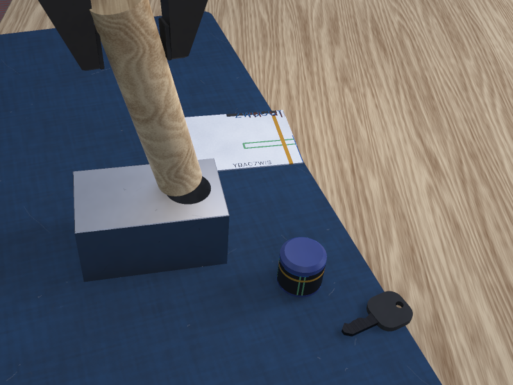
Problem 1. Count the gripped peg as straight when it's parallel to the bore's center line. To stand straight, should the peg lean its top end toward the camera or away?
away

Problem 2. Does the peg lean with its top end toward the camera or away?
toward

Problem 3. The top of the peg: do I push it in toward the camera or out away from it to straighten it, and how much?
Out away from the camera, 5 degrees

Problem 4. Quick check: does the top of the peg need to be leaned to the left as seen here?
No.

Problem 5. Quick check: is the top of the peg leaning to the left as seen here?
Yes.

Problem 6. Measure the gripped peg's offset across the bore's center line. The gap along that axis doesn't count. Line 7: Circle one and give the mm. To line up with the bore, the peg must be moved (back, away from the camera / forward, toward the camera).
Forward, toward the camera, 4.0 mm

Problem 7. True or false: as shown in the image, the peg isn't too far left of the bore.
False

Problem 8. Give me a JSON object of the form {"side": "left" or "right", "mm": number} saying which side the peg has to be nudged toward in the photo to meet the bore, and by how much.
{"side": "right", "mm": 4.0}

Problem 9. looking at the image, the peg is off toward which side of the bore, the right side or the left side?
the left side
